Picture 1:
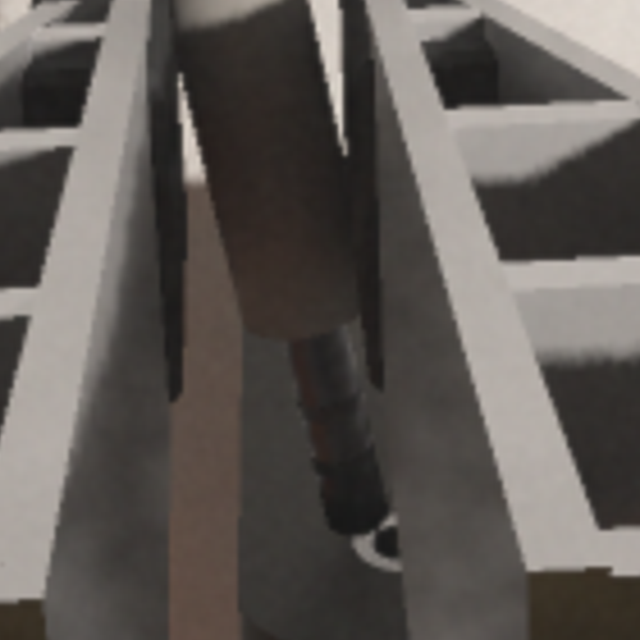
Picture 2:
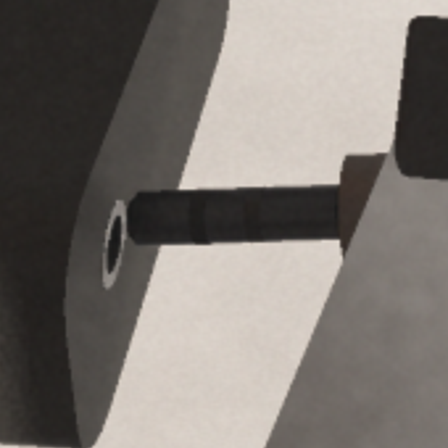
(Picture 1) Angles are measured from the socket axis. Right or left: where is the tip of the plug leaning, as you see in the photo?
right

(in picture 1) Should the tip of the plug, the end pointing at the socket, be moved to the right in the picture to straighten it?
No

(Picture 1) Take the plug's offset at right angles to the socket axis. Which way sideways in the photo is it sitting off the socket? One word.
left

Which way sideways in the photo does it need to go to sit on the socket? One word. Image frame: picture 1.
right

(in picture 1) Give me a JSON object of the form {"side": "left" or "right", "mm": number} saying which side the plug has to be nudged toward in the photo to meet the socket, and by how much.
{"side": "right", "mm": 2.5}
